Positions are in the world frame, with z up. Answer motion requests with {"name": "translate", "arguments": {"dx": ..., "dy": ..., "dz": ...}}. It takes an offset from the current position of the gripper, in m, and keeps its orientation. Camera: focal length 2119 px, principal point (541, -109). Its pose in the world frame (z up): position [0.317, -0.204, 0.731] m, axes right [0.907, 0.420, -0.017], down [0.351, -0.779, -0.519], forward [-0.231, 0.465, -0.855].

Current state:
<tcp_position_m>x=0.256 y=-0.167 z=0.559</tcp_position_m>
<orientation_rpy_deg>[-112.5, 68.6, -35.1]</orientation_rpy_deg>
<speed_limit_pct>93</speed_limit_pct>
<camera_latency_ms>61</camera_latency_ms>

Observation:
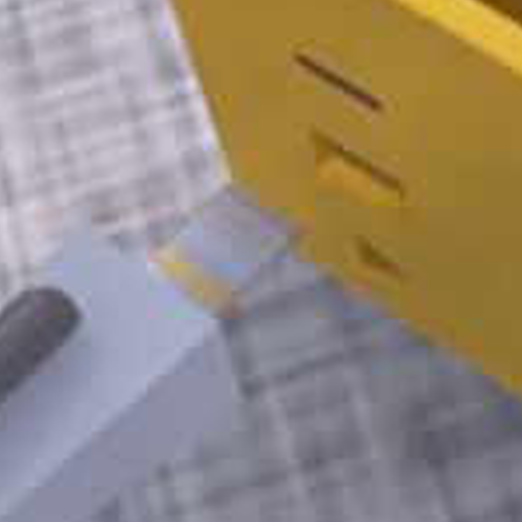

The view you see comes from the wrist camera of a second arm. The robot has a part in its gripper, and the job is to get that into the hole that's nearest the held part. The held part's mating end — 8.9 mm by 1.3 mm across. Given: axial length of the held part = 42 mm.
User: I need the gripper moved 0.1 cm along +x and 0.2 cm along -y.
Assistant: {"name": "translate", "arguments": {"dx": 0.001, "dy": -0.002, "dz": 0.000}}

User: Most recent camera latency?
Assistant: 61 ms

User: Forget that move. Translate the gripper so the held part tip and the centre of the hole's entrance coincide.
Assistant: {"name": "translate", "arguments": {"dx": -0.001, "dy": 0.015, "dz": -0.004}}
